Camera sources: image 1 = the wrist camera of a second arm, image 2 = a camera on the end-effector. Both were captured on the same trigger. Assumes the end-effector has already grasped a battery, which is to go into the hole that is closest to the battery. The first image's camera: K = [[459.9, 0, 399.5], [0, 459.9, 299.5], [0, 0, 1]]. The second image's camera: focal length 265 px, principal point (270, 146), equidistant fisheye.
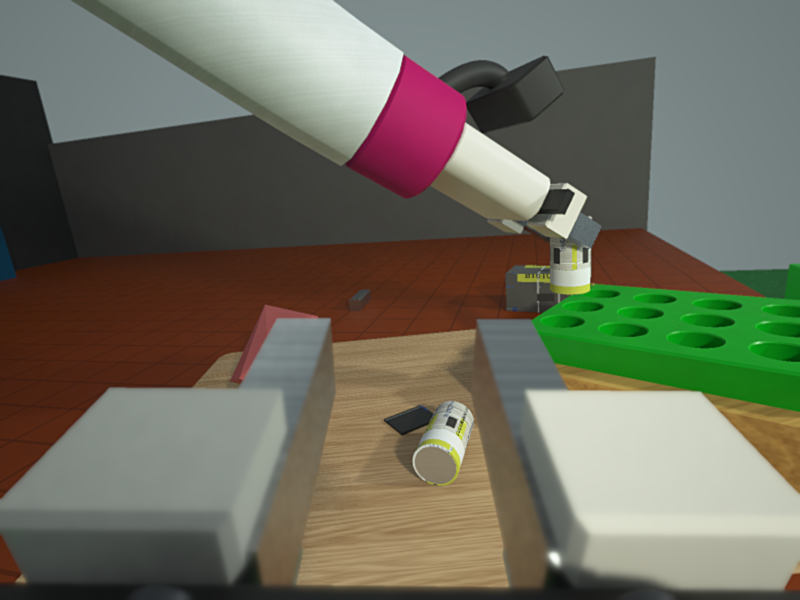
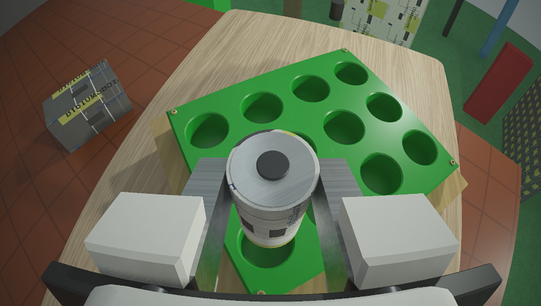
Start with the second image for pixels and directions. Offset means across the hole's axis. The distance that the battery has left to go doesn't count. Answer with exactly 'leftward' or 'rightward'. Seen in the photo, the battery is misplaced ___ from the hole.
rightward
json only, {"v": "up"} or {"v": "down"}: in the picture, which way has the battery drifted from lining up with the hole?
{"v": "up"}
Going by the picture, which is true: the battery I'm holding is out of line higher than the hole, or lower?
higher
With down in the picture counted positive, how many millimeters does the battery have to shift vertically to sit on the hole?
5 mm
